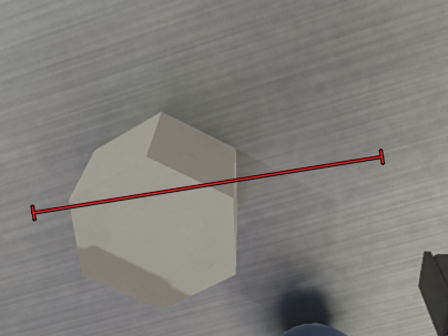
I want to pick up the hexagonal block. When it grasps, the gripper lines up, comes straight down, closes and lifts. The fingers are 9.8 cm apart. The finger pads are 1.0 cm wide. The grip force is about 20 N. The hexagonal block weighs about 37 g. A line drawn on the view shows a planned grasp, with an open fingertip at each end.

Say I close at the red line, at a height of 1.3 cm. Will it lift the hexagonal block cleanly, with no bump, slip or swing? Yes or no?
Yes
